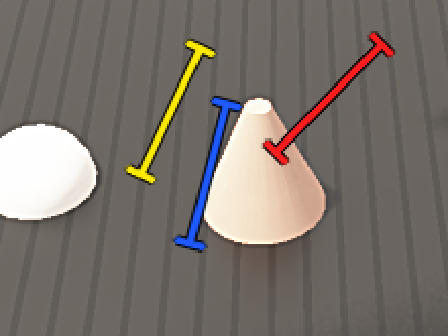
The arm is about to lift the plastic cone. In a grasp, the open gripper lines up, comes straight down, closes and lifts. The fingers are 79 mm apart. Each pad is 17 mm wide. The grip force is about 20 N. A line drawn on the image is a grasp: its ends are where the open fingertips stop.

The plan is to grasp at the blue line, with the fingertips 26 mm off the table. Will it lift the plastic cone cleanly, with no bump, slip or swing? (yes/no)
no
